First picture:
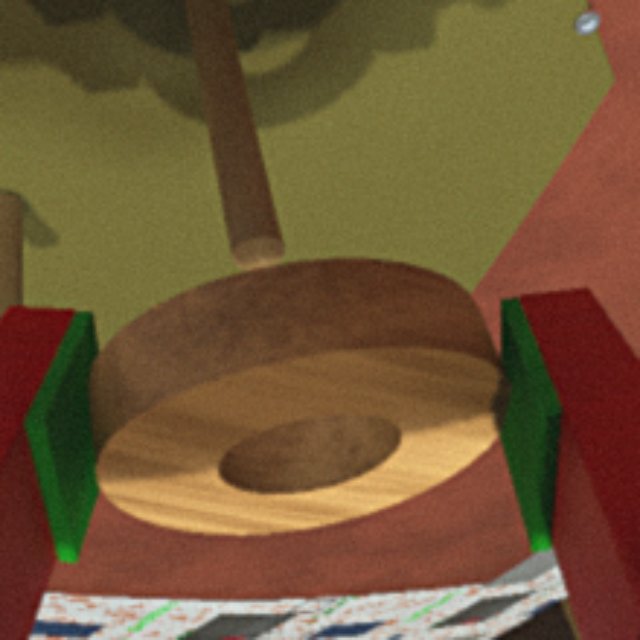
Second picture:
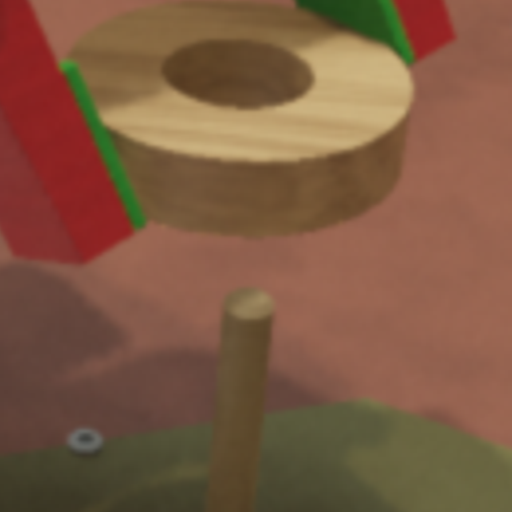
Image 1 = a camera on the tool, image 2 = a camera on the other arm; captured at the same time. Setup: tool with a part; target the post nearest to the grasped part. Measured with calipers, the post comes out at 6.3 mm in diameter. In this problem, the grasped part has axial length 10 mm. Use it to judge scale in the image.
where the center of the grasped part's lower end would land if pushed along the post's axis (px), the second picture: (223, 278)
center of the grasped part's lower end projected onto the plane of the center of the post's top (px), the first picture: (257, 235)

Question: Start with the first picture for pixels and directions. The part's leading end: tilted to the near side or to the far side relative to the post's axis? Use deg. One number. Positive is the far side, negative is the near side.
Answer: 0
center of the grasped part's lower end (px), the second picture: (233, 146)
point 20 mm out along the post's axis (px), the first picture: (295, 408)
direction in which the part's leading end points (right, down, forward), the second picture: [-0.01, 0.79, 0.62]
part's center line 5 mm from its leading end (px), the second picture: (236, 109)
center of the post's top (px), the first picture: (260, 260)
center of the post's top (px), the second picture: (249, 296)

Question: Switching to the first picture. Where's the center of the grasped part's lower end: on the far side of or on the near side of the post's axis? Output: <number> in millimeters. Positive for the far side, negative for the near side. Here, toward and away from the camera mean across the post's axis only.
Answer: -5

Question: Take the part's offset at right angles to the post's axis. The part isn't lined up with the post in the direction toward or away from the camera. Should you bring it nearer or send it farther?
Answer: Farther
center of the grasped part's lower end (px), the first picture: (290, 374)

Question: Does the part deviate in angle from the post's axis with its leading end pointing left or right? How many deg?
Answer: 0°
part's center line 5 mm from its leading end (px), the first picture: (300, 416)
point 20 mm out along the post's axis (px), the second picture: (261, 153)

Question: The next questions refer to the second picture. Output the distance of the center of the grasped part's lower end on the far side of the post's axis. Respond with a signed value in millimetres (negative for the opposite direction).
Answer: 4

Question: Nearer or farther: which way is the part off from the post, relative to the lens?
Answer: Farther
